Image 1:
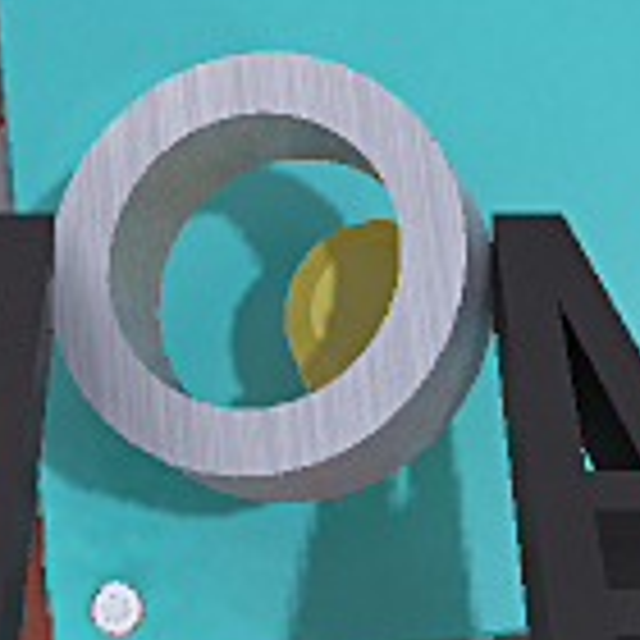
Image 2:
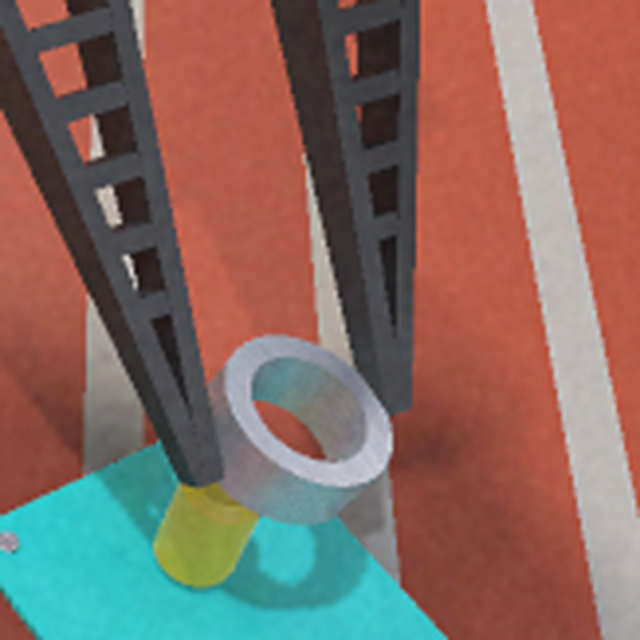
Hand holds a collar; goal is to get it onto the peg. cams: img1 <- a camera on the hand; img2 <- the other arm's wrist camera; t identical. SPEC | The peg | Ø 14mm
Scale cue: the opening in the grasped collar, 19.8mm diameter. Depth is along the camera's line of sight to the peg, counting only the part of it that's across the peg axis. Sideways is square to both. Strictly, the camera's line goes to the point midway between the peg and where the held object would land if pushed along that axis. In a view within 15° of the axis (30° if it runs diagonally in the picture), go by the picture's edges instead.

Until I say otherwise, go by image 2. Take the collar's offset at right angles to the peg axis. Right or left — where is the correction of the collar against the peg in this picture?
Left

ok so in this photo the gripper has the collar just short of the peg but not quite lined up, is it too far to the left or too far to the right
too far to the right

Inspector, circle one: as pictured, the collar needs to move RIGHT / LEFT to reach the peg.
Left

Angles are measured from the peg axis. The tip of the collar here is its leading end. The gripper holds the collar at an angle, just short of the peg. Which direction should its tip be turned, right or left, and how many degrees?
Right, 12 degrees

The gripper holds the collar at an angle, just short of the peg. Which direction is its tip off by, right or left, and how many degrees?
Left, 12 degrees

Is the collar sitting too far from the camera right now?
Yes

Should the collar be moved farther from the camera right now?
No
